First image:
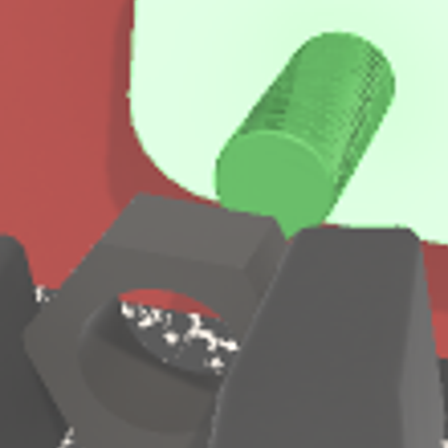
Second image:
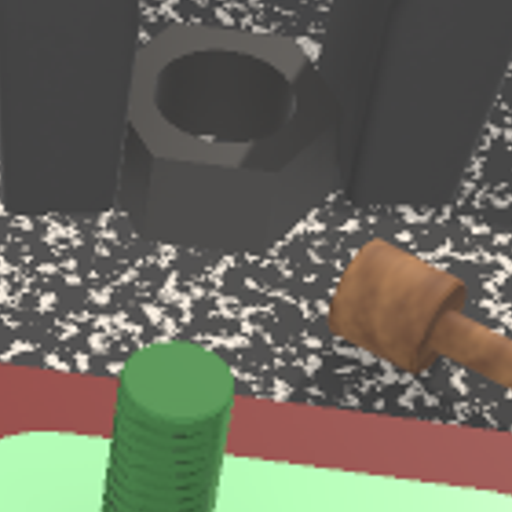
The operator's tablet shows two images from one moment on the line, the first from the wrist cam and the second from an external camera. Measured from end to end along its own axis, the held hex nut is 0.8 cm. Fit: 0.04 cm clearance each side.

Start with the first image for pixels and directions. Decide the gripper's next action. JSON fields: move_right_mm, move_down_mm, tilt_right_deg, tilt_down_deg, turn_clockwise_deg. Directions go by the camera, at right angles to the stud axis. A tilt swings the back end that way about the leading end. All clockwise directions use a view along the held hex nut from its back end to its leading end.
{"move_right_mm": -0.2, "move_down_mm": 0.0, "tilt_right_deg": 0, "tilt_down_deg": 0, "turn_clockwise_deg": 0}
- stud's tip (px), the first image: (273, 187)
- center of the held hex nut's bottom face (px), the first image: (199, 305)
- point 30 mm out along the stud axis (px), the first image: (157, 365)
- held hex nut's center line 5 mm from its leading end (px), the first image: (178, 338)
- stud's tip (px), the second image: (178, 378)
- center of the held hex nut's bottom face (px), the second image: (211, 182)
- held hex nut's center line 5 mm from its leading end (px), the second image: (218, 132)
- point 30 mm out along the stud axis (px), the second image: (222, 92)
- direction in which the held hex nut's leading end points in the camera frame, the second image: [-0.04, 0.61, 0.79]
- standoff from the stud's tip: 21.2 mm
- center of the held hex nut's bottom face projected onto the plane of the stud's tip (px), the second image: (180, 378)
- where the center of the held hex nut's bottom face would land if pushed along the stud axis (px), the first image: (276, 186)
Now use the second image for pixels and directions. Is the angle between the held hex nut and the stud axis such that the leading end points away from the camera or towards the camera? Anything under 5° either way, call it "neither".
neither
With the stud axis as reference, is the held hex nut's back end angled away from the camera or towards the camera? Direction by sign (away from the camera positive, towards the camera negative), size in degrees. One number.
0
